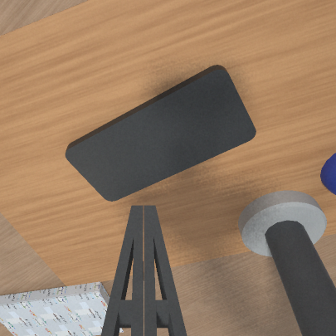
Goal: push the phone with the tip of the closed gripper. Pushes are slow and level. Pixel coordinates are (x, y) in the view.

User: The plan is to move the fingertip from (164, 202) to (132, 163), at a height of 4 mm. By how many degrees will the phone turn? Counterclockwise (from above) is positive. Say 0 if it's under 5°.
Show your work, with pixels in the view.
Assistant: In the view, it goes mostly up.
The center of mass is at (157, 141).
The push's line passes left of the center of mass.
Pushing up, left of the center of mass, turns it clockwise.
Answer: -18
